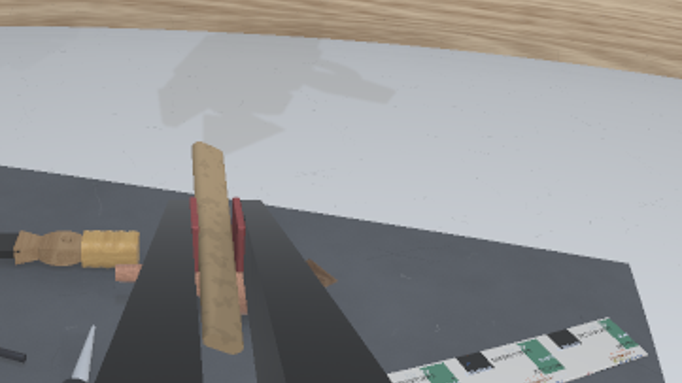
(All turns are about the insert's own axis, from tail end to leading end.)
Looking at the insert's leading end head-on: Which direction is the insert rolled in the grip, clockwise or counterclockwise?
Counterclockwise
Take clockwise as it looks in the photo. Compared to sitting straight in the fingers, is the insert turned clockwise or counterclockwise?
Clockwise
